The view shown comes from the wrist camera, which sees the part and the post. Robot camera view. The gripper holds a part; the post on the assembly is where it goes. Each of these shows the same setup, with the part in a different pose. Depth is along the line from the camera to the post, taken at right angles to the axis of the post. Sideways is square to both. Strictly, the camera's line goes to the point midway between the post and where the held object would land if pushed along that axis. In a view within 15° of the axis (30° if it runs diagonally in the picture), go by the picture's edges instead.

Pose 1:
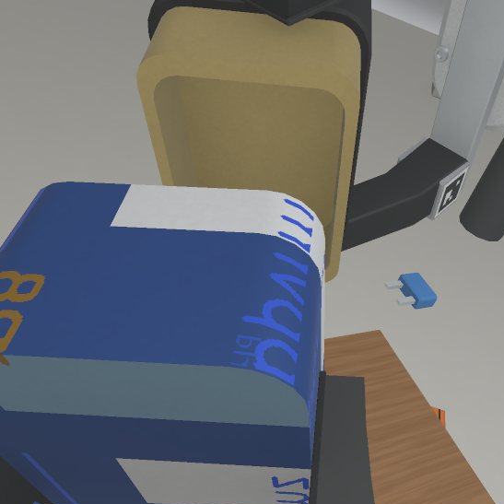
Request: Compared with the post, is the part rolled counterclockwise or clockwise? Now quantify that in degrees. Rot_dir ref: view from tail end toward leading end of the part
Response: counterclockwise, 4°

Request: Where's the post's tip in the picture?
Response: (255, 194)

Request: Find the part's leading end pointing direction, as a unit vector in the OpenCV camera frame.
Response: [0.05, -0.77, 0.63]

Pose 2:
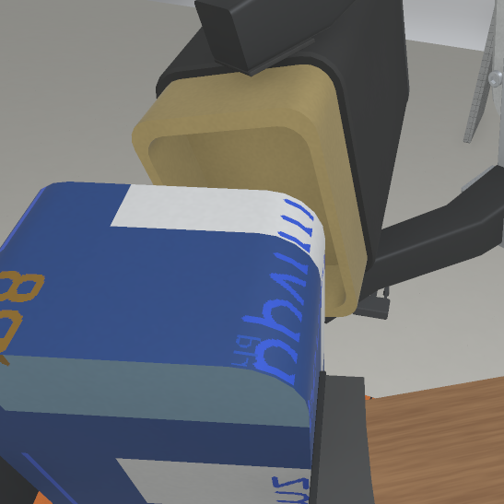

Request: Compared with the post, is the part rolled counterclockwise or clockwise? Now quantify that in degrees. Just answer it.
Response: clockwise, 12°

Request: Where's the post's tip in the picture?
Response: (257, 233)

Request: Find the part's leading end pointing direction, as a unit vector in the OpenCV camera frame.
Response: [0.05, -0.77, 0.63]

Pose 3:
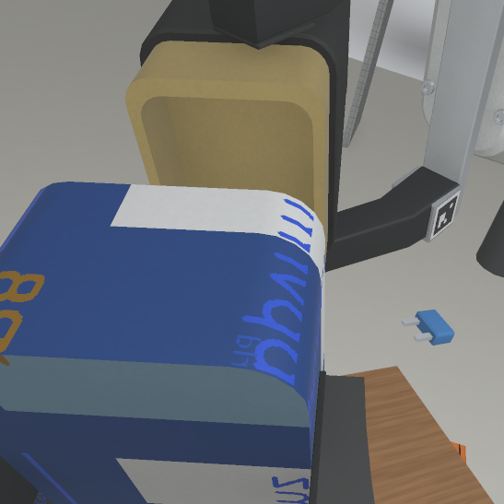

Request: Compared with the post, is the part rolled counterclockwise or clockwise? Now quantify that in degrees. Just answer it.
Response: 0°

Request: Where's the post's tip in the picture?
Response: (239, 205)

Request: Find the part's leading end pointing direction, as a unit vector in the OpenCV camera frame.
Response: [0.05, -0.77, 0.63]

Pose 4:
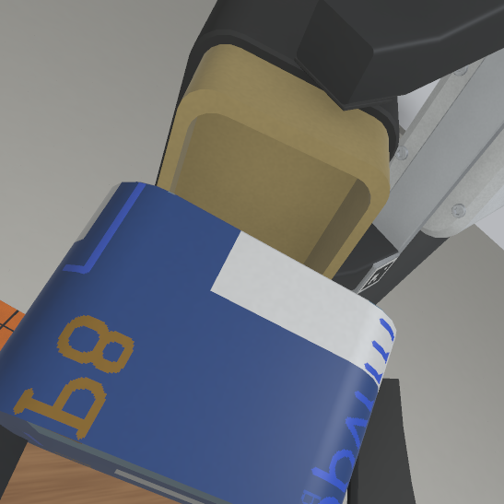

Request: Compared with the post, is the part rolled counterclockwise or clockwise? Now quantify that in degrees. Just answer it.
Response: clockwise, 1°

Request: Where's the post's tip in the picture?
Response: (246, 245)

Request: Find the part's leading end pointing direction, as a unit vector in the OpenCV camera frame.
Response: [0.32, -0.85, 0.41]

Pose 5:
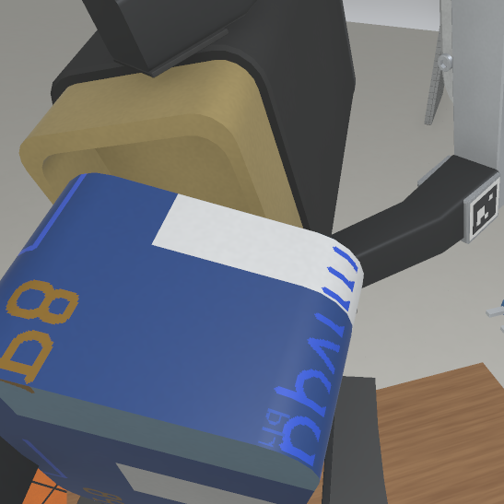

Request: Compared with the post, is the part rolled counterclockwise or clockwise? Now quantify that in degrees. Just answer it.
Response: clockwise, 23°

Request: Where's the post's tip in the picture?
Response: (184, 256)

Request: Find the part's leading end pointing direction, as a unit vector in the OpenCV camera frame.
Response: [0.20, -0.83, 0.52]

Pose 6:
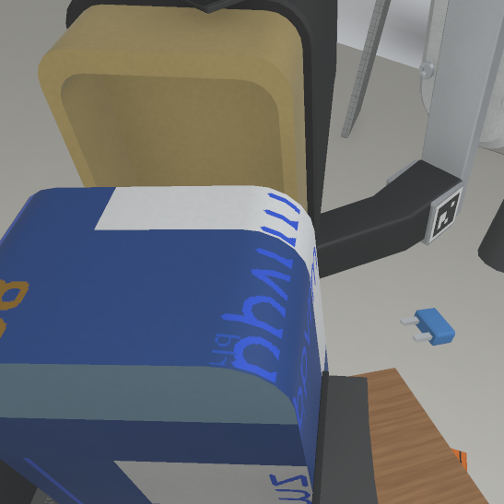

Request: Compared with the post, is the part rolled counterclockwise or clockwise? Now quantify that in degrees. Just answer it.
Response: counterclockwise, 4°

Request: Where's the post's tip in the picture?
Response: (194, 210)

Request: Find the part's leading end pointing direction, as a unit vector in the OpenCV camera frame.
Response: [0.05, -0.78, 0.62]

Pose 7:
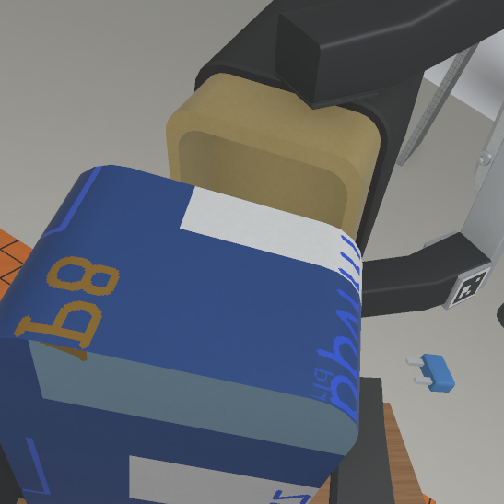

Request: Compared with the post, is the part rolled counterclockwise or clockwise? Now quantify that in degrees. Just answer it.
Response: clockwise, 8°

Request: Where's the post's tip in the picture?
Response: (257, 250)

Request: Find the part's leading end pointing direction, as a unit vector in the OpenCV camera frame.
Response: [0.05, -0.77, 0.63]

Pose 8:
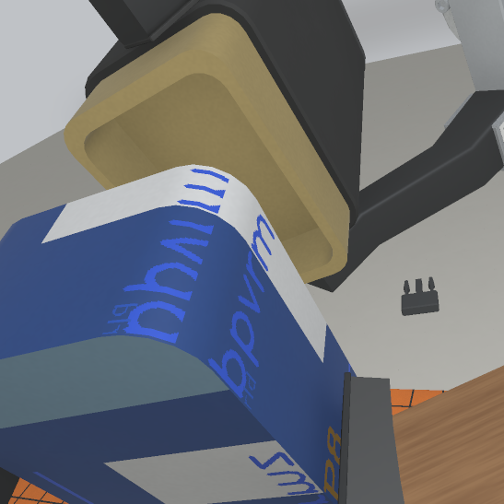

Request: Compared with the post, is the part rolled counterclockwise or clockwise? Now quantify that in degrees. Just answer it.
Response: clockwise, 7°

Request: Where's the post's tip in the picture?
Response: (218, 206)

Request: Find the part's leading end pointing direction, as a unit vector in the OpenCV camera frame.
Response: [0.06, -0.76, 0.64]
